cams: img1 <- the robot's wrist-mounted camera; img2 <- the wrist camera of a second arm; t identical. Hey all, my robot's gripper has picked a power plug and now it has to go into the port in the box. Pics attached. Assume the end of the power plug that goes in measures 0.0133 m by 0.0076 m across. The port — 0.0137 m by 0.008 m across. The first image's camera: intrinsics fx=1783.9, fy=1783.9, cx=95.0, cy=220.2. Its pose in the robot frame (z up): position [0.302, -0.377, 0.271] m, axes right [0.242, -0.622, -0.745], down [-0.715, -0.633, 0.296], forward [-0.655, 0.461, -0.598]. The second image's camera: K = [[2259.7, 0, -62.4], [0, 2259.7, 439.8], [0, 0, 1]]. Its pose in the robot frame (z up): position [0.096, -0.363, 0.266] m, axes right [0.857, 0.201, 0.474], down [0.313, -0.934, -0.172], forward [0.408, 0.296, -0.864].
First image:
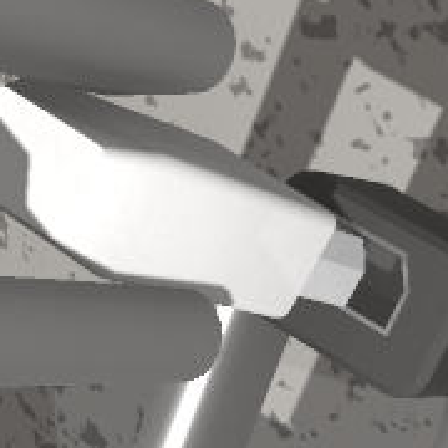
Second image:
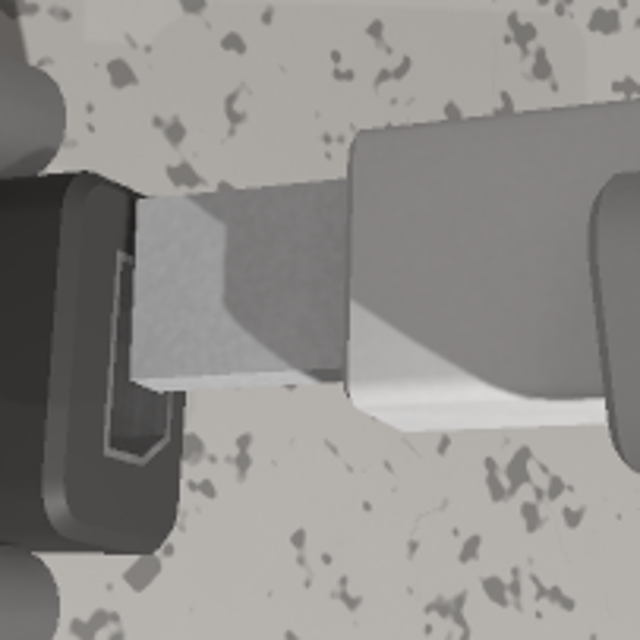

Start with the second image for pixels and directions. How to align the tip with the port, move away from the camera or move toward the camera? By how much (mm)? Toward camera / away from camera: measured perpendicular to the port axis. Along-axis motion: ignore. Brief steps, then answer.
The second image: tip at [153, 301], port at [142, 363]
The first image: tip at [316, 249], port at [351, 268]
Let g be the gap along the axis, d the offset away from the second image's camera, and s the offset downward in the second image
s ≈ -4.5 mm
In the second image it looks 1.0 mm out along the axis: 0.86 g + 0.51 d + 0.01 s = 1.0
In the first image it looks -1.8 mm across the axis (down is positive): -0.98 d + 0.19 s = -1.8
Solving: g = 0.6 mm, d = 1.0 mm
So: toward, 1.0 mm

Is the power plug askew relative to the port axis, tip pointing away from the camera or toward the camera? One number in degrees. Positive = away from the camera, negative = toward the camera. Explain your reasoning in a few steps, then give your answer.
If it were straight, the power plug would be seen about 60° from end-on
It's seen about 65° from end-on
Its rear end leans 65 - 60 = 5° away from the camera, so its tip points toward the camera
So: -5

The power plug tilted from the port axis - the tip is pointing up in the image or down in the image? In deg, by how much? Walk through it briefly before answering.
Tip at [153, 301]
30 mm back along its center line: [563, 269]
If it were straight, that would be at [551, 280]
The difference has a component of 10.4 px up in the image
At about 15.2 px/mm, that's 10.4 / 15.2 = 0.7 mm
Its rear end leans asin(0.7 / 30) = 1° that way, so its tip points down in the image
So: down, 1°

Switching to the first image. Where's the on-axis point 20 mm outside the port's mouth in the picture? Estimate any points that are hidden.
[266, 260]

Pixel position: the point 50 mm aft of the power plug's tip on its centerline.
[68, 173]

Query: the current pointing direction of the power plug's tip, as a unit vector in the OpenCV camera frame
[0.55, 0.15, 0.82]

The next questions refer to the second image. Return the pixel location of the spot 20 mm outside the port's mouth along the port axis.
[397, 354]

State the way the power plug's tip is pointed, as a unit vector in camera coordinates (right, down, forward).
[-0.86, 0.04, 0.51]

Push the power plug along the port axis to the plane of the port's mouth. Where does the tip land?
[146, 301]

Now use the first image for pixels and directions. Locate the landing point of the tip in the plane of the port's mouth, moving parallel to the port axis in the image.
[318, 249]

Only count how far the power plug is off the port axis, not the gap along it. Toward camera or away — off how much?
4.3 mm away from the camera.

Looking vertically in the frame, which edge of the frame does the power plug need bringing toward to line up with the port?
The bottom edge
